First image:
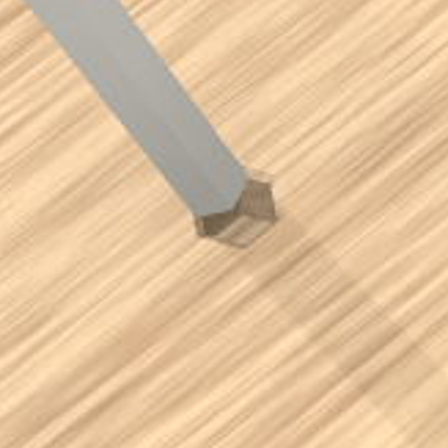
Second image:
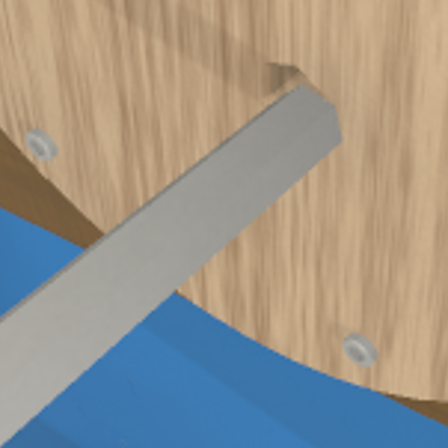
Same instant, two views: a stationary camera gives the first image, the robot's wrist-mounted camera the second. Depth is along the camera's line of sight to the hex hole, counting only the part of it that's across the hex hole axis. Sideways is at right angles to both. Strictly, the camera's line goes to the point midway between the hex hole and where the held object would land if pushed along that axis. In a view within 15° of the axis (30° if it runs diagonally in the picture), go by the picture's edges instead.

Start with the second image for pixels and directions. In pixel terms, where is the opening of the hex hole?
(295, 101)

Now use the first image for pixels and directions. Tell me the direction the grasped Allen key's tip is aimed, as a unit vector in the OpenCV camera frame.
[0.23, 0.43, 0.87]

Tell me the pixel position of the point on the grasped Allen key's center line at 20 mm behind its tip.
(140, 89)

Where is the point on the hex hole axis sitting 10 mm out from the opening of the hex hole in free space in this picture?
(222, 152)

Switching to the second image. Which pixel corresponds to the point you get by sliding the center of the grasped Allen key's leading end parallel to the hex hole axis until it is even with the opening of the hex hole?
(318, 112)

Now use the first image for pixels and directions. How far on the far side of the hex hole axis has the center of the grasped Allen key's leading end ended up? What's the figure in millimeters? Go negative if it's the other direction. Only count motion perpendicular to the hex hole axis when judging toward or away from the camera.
2

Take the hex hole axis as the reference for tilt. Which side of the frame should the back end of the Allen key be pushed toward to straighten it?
Right

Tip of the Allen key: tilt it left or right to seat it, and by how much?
Left by 12°

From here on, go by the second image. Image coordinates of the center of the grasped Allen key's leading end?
(312, 117)

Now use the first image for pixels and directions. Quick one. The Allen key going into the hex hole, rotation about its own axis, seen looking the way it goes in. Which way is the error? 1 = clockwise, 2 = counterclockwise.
2

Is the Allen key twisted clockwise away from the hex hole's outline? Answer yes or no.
No

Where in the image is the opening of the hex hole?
(236, 205)

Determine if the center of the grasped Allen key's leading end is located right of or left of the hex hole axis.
left

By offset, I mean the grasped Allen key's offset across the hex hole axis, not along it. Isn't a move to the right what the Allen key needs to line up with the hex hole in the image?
Yes

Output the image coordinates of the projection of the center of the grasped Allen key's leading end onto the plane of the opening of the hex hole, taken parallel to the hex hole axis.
(215, 190)

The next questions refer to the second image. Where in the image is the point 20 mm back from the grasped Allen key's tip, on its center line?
(167, 239)

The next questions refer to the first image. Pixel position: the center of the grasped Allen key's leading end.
(214, 186)

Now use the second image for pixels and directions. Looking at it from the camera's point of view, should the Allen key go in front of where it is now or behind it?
behind

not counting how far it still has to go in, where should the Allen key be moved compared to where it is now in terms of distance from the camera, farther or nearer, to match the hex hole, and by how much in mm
farther, 2 mm

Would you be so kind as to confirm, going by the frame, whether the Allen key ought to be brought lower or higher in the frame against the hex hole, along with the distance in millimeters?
Higher, 2 mm

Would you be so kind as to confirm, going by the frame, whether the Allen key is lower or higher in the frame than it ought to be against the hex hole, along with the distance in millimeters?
Lower, 2 mm
